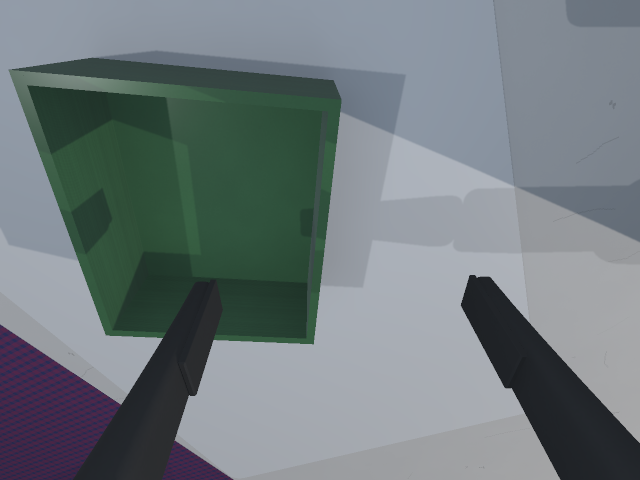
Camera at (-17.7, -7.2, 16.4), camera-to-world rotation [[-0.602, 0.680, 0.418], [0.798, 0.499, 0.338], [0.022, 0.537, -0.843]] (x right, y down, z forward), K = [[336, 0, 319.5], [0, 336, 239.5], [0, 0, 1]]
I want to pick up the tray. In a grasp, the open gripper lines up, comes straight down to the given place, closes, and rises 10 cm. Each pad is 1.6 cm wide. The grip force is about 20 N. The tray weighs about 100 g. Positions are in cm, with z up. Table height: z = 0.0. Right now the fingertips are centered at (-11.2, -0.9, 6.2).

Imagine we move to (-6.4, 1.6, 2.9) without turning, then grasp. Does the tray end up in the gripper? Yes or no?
No

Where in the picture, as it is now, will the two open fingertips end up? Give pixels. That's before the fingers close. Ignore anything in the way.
(233, 326) and (405, 323)
